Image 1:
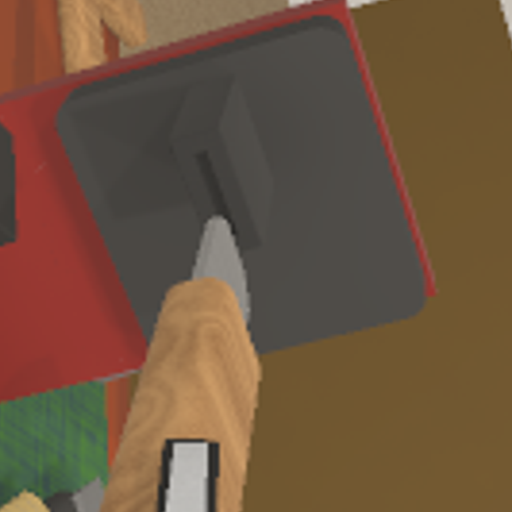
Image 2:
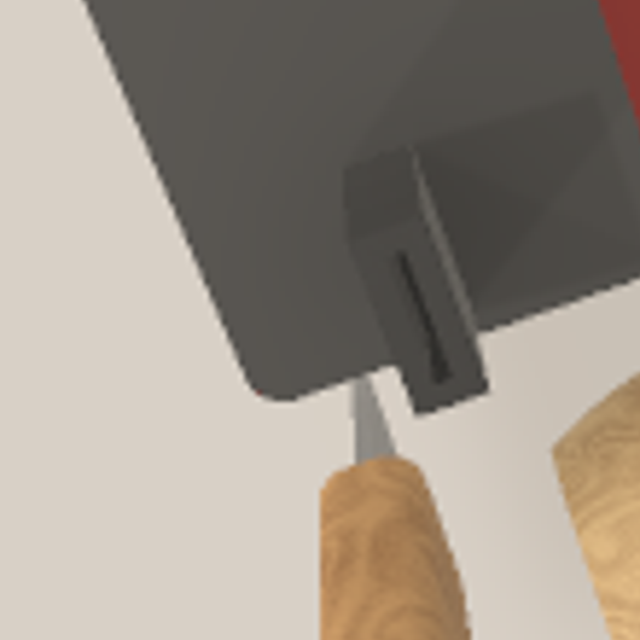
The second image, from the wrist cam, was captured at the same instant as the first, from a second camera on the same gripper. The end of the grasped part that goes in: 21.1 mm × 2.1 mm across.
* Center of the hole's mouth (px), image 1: [216, 195]
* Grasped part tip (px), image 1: [233, 246]
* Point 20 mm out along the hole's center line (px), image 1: [205, 235]
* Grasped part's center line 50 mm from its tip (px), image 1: [201, 386]
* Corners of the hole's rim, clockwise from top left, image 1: [193, 154], [206, 150], [238, 235], [226, 238]
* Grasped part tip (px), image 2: [381, 420]
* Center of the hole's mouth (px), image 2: [420, 318]
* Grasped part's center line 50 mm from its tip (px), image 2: [399, 617]
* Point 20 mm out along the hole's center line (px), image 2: [428, 372]
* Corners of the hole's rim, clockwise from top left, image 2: [385, 257], [404, 251], [453, 378], [434, 384]
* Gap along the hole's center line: 29.4 mm
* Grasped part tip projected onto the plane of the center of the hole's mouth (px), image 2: [374, 336]
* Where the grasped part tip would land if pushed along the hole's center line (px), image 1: [246, 185]
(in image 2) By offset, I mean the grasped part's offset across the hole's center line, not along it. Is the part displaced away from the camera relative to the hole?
Yes
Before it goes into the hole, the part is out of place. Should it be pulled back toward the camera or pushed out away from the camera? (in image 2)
Pulled back
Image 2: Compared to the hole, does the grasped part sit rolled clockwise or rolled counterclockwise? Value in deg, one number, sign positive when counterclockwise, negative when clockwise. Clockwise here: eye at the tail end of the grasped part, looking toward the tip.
-2
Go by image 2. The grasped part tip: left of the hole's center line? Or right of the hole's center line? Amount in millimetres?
Left, 7.1 mm
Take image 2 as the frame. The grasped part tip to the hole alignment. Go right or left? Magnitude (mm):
Right, 7.1 mm
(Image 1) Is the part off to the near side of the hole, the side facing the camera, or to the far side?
near
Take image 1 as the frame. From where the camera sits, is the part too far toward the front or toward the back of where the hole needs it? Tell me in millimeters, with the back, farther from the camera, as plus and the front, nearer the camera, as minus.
-4.1 mm
